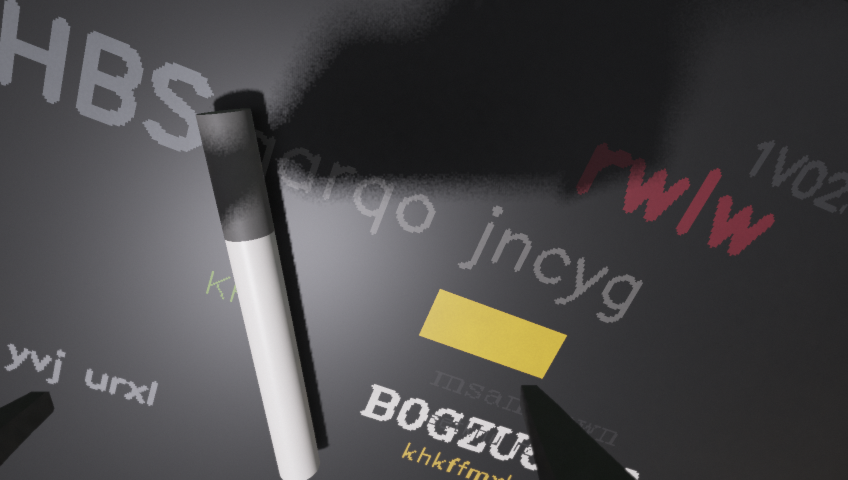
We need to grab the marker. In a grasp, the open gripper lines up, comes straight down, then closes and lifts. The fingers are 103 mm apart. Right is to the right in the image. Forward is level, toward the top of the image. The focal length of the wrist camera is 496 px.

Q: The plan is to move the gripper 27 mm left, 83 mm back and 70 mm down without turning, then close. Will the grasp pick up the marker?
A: Yes
